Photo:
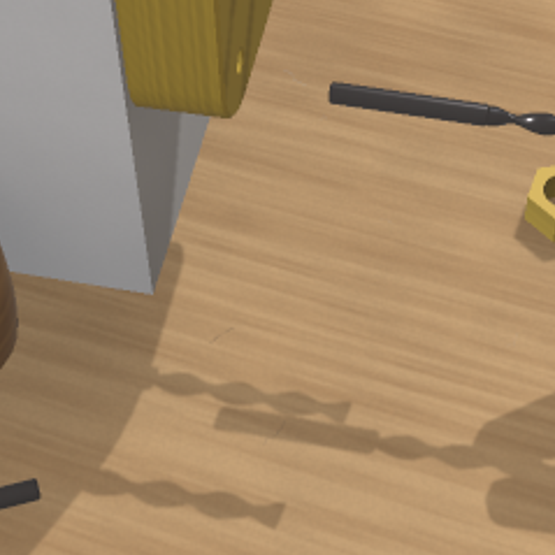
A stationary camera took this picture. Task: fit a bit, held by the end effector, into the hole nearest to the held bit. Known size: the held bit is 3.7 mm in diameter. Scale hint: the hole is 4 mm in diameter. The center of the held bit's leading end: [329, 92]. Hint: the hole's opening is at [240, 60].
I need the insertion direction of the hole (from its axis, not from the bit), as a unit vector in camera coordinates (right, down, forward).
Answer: [-0.97, -0.13, 0.20]
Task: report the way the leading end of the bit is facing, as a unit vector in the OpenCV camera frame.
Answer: [-0.97, -0.15, 0.19]
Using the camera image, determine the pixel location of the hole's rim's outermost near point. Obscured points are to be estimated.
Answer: [238, 60]
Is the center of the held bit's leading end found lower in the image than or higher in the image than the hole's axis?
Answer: Lower
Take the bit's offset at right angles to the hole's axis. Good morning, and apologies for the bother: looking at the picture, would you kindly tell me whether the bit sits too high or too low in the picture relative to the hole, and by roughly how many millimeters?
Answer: Too low, by 3.3 mm
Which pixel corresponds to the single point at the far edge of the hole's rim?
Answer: [242, 61]
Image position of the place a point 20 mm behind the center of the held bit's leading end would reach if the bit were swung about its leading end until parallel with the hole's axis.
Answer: [453, 108]
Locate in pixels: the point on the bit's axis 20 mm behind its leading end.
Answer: [453, 110]
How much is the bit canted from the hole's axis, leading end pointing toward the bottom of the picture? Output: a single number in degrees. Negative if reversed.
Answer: -1
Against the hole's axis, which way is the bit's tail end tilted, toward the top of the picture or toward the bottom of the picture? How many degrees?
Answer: Down, 1°
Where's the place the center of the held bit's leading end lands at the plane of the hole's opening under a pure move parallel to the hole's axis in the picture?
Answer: [240, 80]
